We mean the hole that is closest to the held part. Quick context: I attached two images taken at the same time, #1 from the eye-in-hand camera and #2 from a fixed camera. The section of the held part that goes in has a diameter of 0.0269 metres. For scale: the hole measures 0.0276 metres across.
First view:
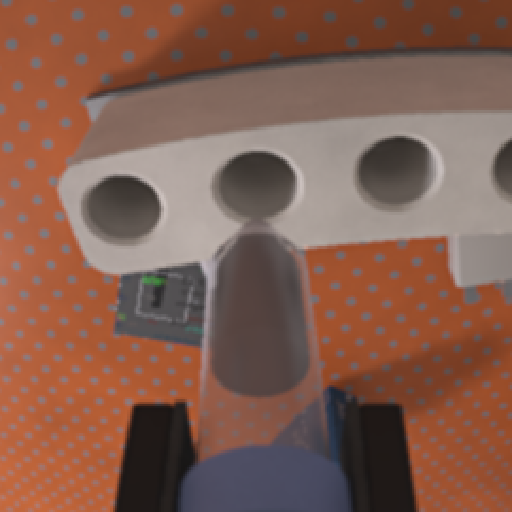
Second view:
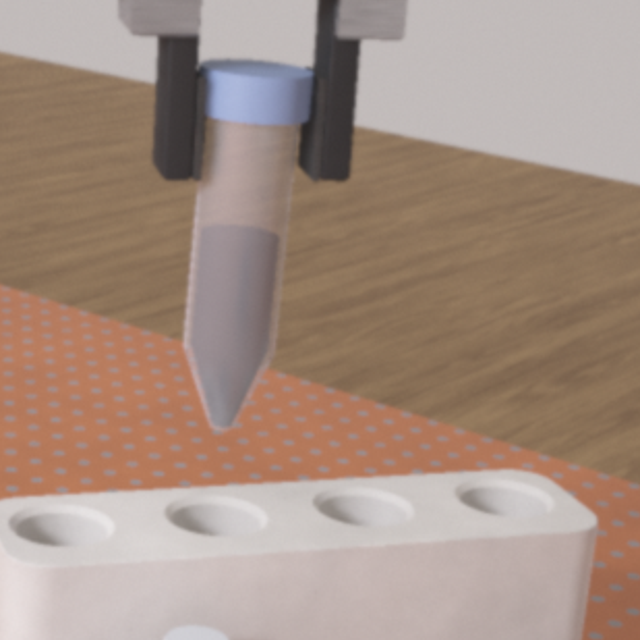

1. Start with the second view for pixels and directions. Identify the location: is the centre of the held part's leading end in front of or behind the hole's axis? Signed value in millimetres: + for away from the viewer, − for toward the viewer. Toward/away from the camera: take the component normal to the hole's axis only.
1.7
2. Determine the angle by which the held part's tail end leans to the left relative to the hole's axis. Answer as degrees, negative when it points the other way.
-1
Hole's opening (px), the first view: (257, 188)
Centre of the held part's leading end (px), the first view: (256, 227)
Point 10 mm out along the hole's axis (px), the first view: (257, 202)
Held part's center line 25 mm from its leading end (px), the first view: (257, 275)
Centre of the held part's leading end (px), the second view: (221, 426)
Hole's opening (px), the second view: (216, 515)
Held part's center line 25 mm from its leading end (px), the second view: (229, 347)
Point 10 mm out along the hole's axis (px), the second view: (218, 484)
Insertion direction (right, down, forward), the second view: [-0.06, 0.95, 0.32]
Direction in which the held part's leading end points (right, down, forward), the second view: [-0.08, 0.95, 0.30]
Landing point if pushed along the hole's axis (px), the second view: (214, 513)
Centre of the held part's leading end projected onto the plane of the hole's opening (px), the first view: (257, 184)
